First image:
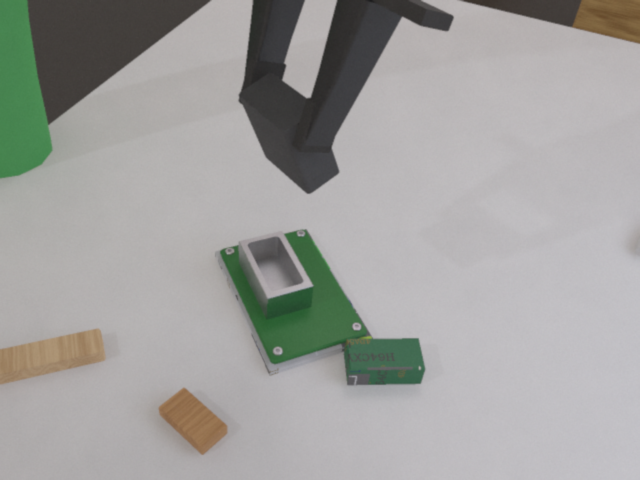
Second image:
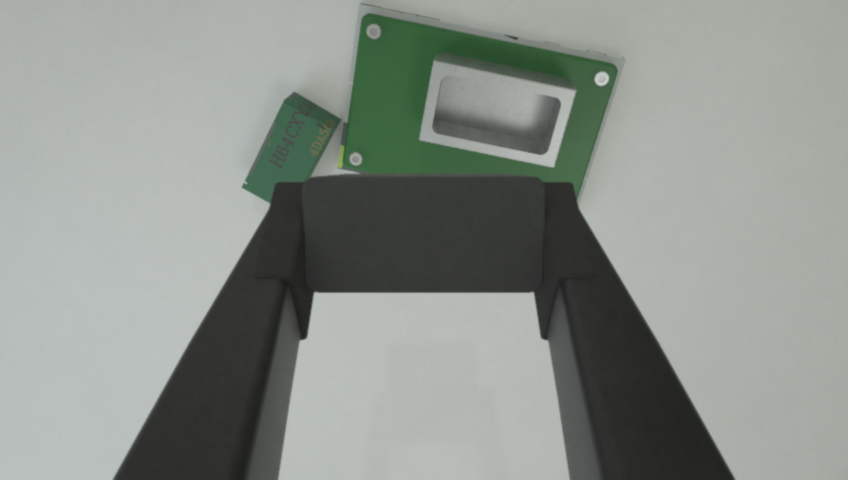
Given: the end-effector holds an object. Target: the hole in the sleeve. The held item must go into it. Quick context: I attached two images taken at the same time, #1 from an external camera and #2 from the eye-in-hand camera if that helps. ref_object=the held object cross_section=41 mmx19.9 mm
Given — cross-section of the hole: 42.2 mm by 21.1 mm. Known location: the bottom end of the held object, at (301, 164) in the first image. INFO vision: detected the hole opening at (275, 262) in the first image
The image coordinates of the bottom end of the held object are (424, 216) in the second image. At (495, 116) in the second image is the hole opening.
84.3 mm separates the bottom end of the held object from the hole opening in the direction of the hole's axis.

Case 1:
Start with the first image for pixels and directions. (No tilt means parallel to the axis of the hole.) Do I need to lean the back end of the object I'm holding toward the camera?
No.
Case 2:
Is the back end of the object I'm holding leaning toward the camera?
Yes.
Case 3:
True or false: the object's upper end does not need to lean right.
false
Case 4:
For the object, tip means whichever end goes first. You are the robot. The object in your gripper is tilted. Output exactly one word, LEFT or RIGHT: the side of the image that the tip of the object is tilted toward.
RIGHT
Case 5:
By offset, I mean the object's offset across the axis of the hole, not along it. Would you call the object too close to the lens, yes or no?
Yes
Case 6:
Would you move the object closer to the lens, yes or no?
No
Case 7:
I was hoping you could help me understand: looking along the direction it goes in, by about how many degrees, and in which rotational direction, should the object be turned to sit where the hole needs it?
11° clockwise
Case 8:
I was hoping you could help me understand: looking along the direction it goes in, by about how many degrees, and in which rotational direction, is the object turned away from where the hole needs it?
11° counterclockwise
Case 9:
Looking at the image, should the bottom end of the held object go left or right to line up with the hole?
left
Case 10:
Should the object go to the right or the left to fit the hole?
It should go to the left.
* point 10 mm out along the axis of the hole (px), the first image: (275, 250)
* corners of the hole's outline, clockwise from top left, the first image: (246, 243), (278, 235), (305, 282), (271, 292)
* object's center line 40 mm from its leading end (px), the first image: (277, 101)
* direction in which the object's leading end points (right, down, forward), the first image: [0.25, 0.61, 0.75]
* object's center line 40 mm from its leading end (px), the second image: (424, 234)
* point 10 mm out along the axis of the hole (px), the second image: (495, 123)
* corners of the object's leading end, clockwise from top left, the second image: (335, 173), (512, 173), (511, 258), (336, 258)
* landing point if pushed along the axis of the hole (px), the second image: (445, 120)
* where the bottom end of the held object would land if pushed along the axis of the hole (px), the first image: (293, 280)
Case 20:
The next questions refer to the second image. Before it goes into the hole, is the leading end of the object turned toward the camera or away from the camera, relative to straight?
away
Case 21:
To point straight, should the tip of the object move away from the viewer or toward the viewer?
toward
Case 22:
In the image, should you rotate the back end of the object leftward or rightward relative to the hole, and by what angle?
Leftward, 4°
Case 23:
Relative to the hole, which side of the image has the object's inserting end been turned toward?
Left
